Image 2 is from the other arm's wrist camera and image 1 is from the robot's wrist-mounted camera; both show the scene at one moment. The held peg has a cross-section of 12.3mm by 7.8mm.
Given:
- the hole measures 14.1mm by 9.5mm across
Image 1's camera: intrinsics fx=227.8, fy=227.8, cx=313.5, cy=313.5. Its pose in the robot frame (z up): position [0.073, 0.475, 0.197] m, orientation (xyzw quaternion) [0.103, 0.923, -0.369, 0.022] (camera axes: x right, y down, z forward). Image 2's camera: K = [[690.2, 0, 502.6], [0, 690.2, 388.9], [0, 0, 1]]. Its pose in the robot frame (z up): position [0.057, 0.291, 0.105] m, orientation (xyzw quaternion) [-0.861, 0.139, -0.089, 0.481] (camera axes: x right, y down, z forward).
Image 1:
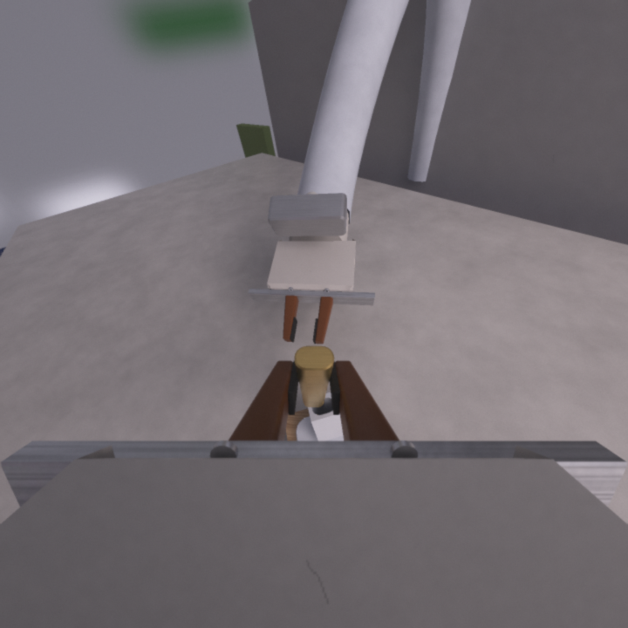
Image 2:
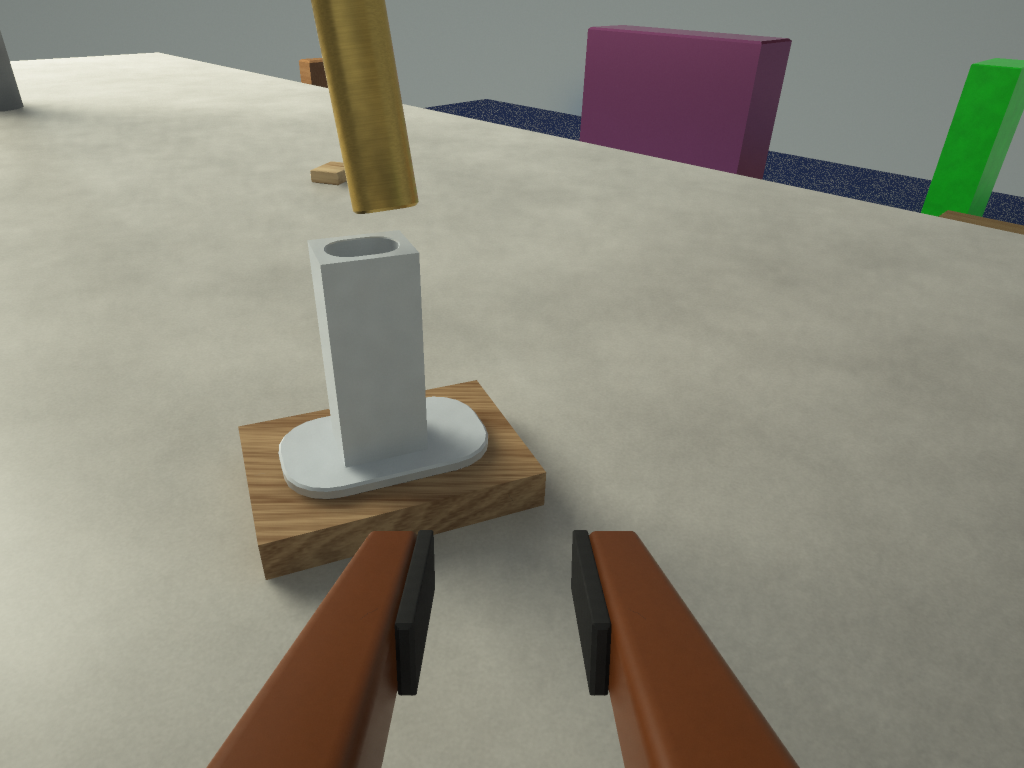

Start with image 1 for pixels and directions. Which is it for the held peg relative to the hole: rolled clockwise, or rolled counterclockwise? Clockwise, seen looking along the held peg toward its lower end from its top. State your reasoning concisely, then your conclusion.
Across its lower end, its midline runs from (304, 400) to (322, 400)
Matched to the hole, that would run from (304, 402) to (322, 397)
So it's rolled about 14° clockwise
Answer: Clockwise
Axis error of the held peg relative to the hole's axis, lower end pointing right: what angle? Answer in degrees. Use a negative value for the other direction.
-4
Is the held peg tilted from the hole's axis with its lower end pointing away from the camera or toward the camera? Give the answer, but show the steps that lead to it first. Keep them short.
Lower end at (313, 400)
50 mm back along its center line: (313, 378)
If it were straight, that would be at (299, 353)
The difference has a component of 25.5 px toward the camera
At about 2.11 px/mm, that's 25.5 / 2.11 = 12.1 mm
Its top leans asin(12.1 / 50) = 14° that way, so its lower end points away from the camera
Answer: Away
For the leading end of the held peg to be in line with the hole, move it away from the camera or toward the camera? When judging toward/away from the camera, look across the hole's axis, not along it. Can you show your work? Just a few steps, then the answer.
Image 1: lower end at (313, 400), hole at (323, 405)
Image 2: lower end at (386, 209), hole at (362, 246)
Let g be the gap along the axis, d the offset away from image 1's camera, and s the offset to the right in image 1
s ≈ -4.8 mm
In image 1 it looks 4.1 mm out along the axis: 0.37 g + 0.93 d + 0.04 s = 4.1
In image 2 it looks 6.5 mm out along the axis: 0.94 g - 0.33 d - 0.06 s = 6.5
Solving: g = 7.2 mm, d = 1.7 mm
Answer: Toward
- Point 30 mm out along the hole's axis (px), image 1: (318, 383)
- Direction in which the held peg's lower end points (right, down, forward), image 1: [0.00, 0.50, 0.86]
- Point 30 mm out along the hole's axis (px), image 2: (347, 76)
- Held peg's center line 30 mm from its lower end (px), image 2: (353, 31)
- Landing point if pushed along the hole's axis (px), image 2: (389, 246)
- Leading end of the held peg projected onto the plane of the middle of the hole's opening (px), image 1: (314, 405)
